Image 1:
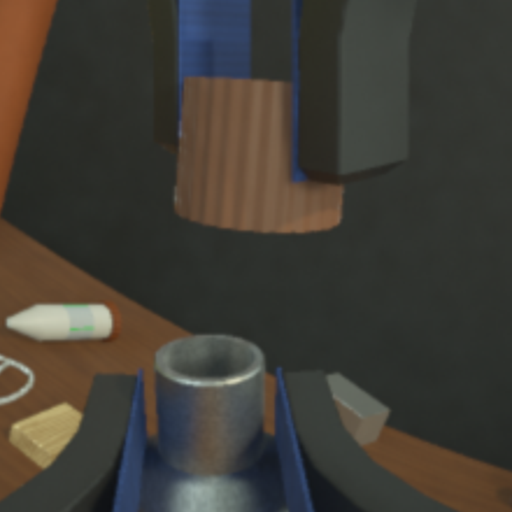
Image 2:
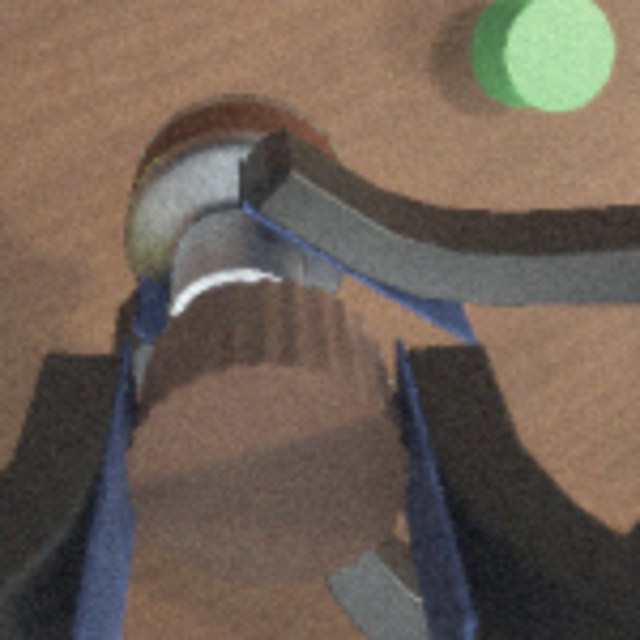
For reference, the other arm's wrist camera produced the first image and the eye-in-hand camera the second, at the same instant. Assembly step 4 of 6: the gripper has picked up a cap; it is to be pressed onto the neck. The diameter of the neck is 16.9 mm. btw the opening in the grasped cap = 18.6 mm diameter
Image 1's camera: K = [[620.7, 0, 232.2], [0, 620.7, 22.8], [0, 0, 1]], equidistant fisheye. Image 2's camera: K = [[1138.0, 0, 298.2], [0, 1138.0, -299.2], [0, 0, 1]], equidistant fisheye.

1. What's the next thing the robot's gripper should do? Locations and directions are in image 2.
Swing the cap's back end 6.2° further from the camera, pivoting on its leading end. Move the cap 3 mm to the left and 7 mm further from the camera. Then push it straight on.
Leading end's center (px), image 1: [257, 215]
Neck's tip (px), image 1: [209, 356]
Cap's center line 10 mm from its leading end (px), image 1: [262, 148]
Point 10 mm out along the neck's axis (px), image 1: [208, 298]
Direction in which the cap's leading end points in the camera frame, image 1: [-0.07, 0.99, -0.13]
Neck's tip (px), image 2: [237, 329]
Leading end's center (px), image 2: [266, 383]
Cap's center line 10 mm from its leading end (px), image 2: [267, 430]
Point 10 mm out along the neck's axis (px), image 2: [236, 372]
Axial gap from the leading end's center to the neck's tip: 23 mm
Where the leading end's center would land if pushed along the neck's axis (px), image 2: [263, 281]
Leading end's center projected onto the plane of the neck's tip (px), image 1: [256, 351]
